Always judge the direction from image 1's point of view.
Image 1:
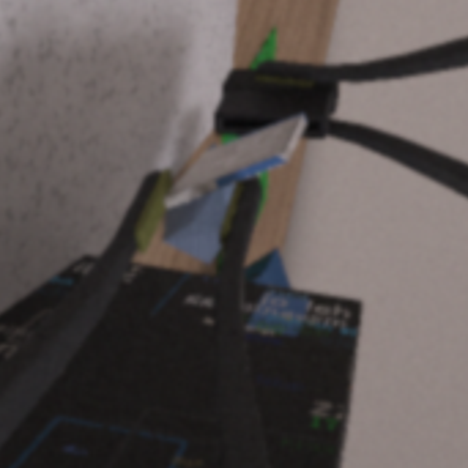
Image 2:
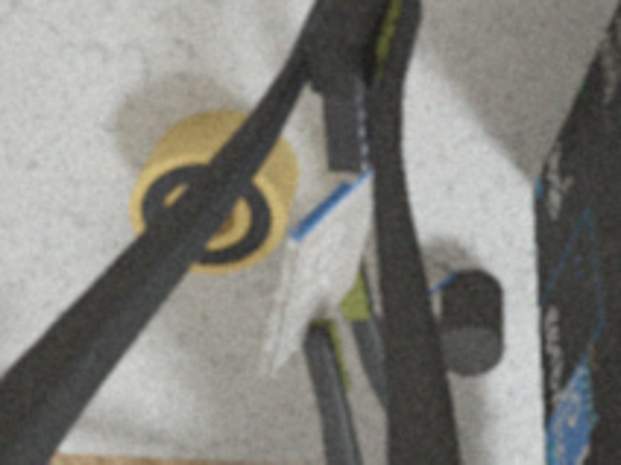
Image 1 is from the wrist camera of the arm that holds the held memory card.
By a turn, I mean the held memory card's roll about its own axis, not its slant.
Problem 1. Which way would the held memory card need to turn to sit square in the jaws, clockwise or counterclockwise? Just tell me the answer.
clockwise
